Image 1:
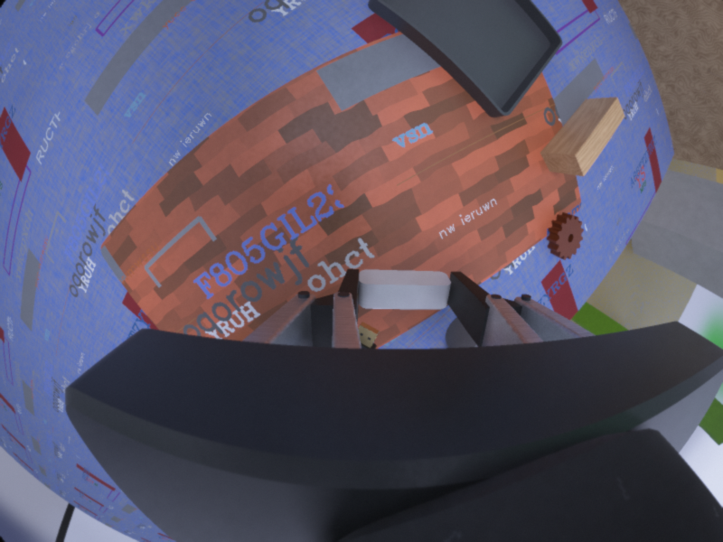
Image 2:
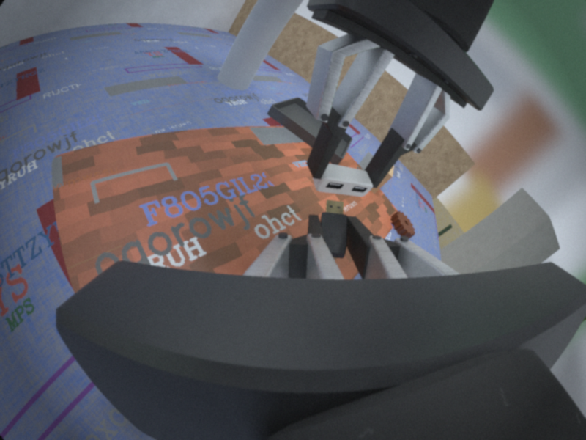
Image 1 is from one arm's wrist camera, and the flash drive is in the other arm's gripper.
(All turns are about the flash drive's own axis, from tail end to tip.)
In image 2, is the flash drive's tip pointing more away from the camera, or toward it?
away
